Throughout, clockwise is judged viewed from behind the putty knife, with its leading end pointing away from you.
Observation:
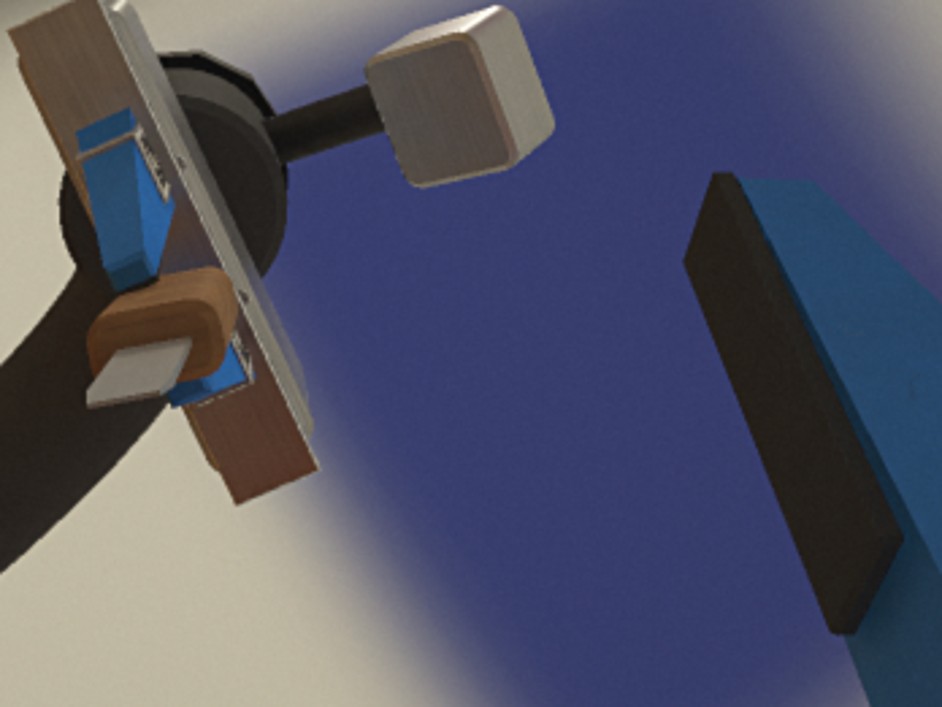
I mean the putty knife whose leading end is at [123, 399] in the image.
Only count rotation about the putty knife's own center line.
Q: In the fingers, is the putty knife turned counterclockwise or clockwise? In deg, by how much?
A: Counterclockwise, 13.3°
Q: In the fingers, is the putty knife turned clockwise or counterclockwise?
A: Counterclockwise
